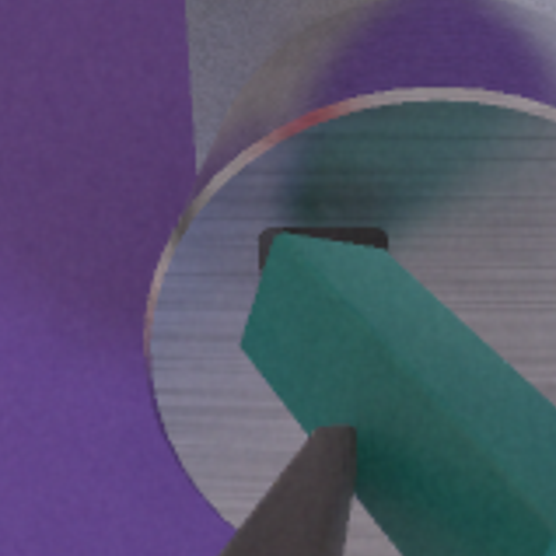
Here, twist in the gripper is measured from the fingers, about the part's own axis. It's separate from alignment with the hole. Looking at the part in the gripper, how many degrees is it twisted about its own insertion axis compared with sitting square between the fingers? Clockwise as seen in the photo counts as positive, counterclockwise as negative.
22°
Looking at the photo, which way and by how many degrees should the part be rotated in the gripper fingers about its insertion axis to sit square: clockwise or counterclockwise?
counterclockwise, 22°
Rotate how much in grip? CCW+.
+22°
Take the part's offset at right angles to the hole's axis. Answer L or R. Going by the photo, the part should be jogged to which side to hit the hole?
R
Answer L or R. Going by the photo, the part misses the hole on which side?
L
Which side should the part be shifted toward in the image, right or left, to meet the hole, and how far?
Right, 1 mm
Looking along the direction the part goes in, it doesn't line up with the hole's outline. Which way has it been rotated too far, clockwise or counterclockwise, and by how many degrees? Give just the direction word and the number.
clockwise 21
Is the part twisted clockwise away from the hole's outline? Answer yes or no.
Yes
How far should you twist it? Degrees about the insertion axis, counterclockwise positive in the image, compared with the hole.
+21
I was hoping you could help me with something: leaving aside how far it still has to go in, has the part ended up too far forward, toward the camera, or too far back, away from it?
forward
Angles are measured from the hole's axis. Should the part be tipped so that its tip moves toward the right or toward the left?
Its tip should move toward the right.
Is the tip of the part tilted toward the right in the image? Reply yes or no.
no
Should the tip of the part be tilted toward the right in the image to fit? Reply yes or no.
yes
